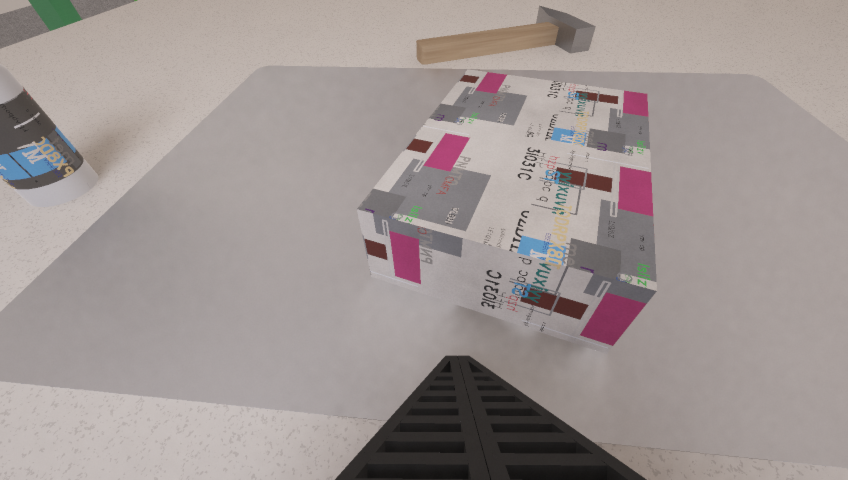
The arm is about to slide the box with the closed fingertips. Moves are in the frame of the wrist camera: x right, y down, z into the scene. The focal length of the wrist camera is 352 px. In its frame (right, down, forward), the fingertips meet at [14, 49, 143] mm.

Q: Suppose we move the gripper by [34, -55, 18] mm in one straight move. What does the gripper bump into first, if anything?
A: The box

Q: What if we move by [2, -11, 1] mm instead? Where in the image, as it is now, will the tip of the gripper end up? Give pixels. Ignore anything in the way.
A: [461, 333]
